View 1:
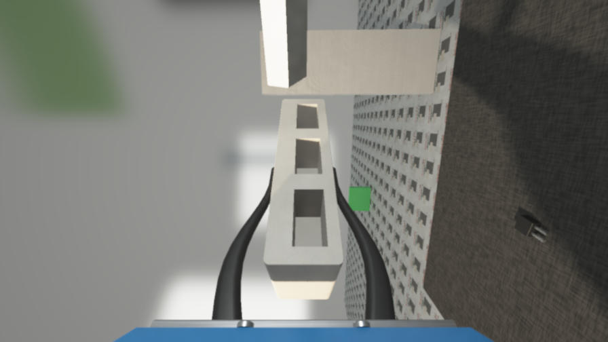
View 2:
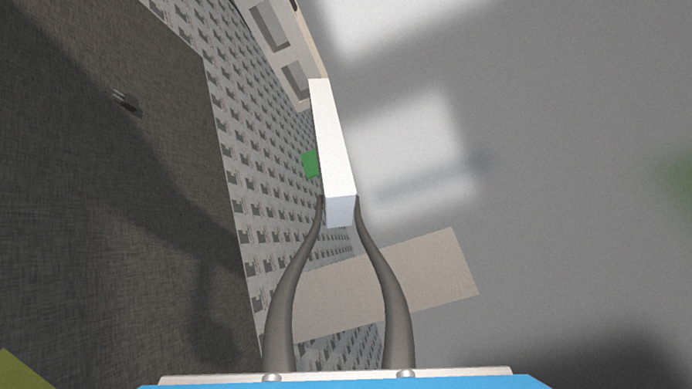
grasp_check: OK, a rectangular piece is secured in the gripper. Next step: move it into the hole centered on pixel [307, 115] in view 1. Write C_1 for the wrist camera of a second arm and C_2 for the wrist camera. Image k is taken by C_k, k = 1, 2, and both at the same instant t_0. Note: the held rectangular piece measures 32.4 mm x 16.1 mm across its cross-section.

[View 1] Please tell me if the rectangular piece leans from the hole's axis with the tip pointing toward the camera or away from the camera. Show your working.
Tip at (288, 81)
30 mm back along its center line: (286, 34)
If it were straight, that would be at (286, 36)
The difference has a component of 3.0 px away from the camera
At about 0.51 px/mm, that's 3.0 / 0.51 = 5.9 mm
Its rear end leans asin(5.9 / 30) = 11° that way, so its tip points toward the camera
Final answer: Toward
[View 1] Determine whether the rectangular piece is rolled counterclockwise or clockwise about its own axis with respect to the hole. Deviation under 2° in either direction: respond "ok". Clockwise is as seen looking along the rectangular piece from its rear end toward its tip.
Clockwise
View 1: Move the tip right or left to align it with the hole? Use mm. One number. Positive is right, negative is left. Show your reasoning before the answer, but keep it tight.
Tip at (288, 81), hole at (307, 115)
Gap along the axis ≈ 22.4 mm
Pushed straight in, it lands at (289, 107)
Its miss has a component of 17.3 px left
Scale that way ≈ 1.24 px/mm
Offset = 17.3 / 1.24 = 14.0 mm
Final answer: 14.0
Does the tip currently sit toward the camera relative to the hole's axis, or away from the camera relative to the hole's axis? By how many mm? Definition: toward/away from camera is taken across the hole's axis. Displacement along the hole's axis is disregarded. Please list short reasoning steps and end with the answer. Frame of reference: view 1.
View 1: tip at (288, 81), hole at (307, 115)
View 2: tip at (319, 96), hole at (298, 82)
Let g be the gap along the axis, d the offset away from view 1's camera, and s the offset to the right in view 1
s ≈ -14.0 mm
In view 1 it looks 24.8 mm out along the axis: 0.83 g + 0.56 d + 0.03 s = 24.8
In view 2 it looks 18.3 mm across the axis (right is positive): 0.62 d - 0.78 s = 18.3
Solving: g = 22.4 mm, d = 11.9 mm
Final answer: 11.9 mm away
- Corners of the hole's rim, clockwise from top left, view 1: (297, 104), (317, 104), (319, 128), (296, 128)
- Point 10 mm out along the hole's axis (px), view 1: (307, 104)
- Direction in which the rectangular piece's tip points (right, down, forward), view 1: [0.00, 0.80, 0.60]
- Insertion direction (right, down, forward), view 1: [0.00, 0.67, 0.74]
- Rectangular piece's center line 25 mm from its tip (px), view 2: (322, 114)
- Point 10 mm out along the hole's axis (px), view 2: (298, 86)
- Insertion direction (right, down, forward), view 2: [-0.10, -0.66, 0.75]
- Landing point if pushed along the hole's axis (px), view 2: (318, 87)
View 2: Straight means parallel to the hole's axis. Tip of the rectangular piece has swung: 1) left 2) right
1
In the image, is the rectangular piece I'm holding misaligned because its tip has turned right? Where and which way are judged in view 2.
No
